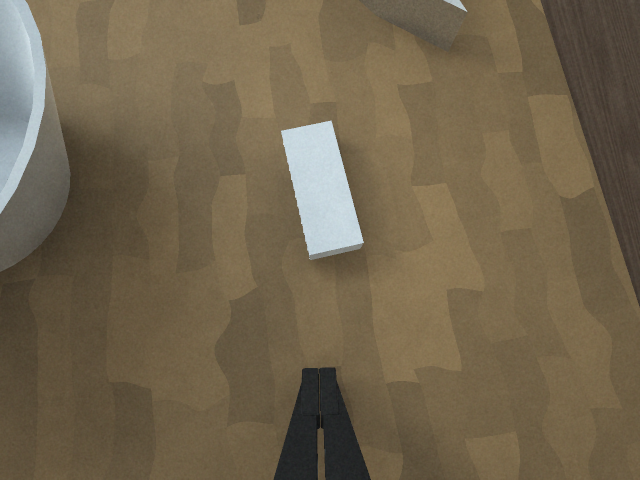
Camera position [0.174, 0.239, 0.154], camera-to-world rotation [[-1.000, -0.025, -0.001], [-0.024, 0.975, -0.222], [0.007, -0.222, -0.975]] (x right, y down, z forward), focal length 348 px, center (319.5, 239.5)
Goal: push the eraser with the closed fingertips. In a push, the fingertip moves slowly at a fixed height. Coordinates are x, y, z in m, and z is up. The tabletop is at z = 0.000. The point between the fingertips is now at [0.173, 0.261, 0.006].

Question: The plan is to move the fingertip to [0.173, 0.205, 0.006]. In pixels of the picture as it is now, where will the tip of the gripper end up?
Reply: [321, 239]

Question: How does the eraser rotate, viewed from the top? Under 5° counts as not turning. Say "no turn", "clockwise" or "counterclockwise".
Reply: no turn

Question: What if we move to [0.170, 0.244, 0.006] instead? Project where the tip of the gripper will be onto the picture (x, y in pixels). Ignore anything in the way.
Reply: [326, 332]

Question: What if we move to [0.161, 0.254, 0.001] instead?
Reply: [347, 356]

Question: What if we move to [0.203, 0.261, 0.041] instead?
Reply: [220, 389]
